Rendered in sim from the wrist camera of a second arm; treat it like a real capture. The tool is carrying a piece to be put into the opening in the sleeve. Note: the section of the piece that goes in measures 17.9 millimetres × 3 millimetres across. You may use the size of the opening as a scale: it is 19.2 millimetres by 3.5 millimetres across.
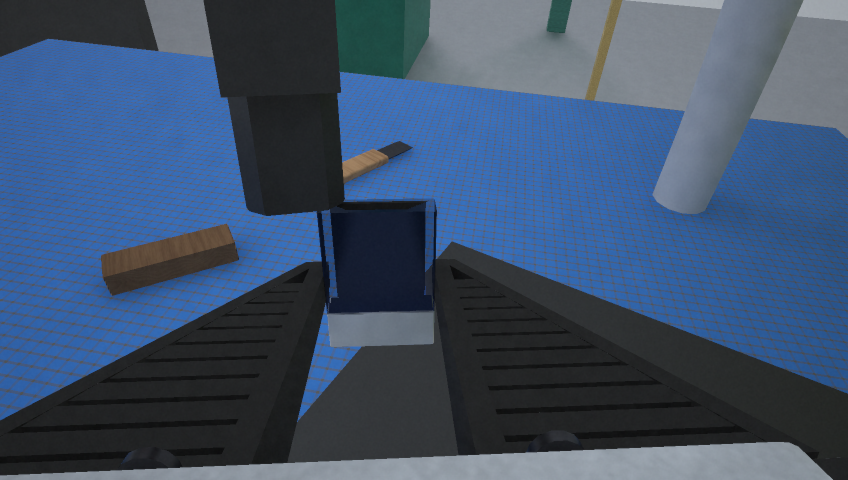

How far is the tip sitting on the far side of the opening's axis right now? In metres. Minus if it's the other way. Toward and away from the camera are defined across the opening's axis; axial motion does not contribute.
-0.0027

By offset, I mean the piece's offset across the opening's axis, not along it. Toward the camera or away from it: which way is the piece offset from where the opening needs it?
Toward

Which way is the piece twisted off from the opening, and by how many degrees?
Counterclockwise, 11.4°

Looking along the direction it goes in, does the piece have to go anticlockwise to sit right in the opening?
No

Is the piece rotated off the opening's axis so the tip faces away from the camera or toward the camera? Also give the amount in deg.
0.0°

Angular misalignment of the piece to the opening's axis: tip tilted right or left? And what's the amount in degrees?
0.0°

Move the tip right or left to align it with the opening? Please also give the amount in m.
0.0151 m right

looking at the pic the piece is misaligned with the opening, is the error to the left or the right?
to the left
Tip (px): (297, 210)
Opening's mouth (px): (377, 205)
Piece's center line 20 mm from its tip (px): (284, 100)
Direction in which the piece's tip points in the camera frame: [-0.01, 0.89, 0.46]
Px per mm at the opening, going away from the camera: 2.1
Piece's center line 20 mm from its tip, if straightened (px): (284, 100)
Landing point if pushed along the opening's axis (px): (298, 216)
